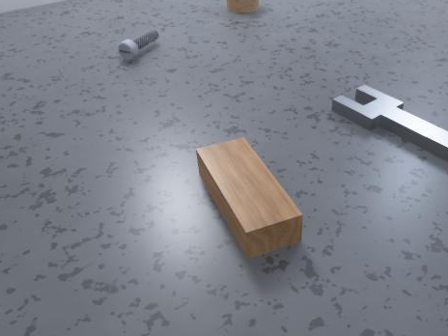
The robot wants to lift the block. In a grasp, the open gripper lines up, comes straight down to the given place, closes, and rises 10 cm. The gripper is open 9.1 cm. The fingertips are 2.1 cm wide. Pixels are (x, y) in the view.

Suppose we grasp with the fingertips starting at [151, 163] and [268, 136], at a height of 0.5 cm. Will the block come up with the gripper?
No
